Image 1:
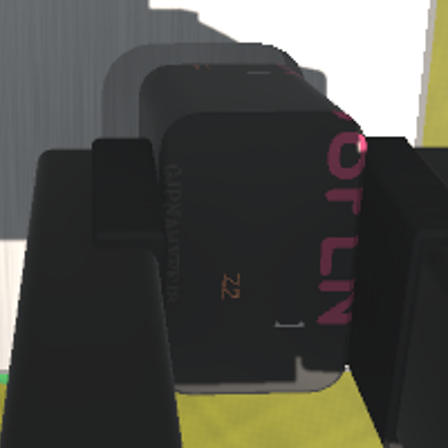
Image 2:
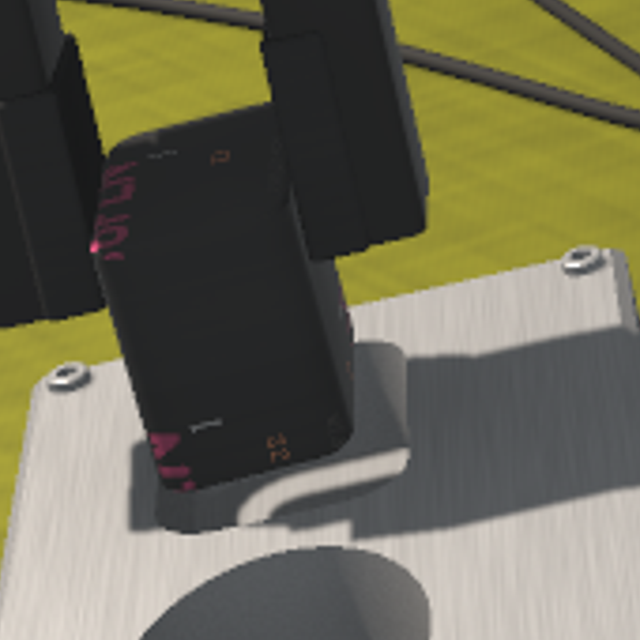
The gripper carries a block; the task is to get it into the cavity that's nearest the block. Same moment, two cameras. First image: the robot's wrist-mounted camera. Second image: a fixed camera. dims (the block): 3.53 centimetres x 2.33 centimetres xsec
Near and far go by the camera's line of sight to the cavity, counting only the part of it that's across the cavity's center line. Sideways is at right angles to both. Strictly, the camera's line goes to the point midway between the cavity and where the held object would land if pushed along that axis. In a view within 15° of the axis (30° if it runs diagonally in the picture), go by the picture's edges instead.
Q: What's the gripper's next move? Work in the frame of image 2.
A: It's lined up and straight, so push it straight in.
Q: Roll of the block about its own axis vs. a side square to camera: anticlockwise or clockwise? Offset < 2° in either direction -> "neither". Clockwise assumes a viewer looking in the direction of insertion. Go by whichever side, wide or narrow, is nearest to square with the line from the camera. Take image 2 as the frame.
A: clockwise
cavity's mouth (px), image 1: [201, 181]
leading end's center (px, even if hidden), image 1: [216, 182]
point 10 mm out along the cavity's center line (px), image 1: [208, 202]
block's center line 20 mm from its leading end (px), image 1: [240, 228]
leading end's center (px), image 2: [261, 409]
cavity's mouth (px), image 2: [283, 433]
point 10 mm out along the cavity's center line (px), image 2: [265, 359]
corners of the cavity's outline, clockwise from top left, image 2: [168, 384], [404, 330], [409, 486], [151, 546]
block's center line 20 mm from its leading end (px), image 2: [218, 261]
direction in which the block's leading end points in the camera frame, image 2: [0.21, 0.94, 0.28]
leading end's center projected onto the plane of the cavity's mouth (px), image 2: [269, 441]
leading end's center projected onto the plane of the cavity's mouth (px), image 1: [212, 173]
